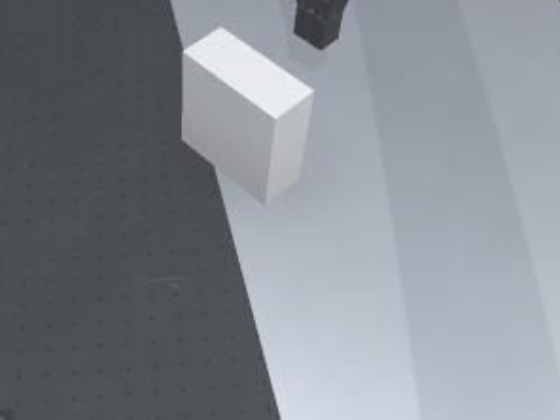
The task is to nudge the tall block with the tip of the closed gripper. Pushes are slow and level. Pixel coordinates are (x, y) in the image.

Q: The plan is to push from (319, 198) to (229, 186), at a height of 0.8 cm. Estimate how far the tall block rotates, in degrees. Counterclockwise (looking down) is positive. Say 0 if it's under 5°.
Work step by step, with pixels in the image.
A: In the image, it goes mostly left.
The center of mass is at (243, 117). Projected to the push's height, it's at (240, 147).
The push's line passes below the center of mass.
Pushing left, below the center of mass, turns it clockwise.
Answer: -27
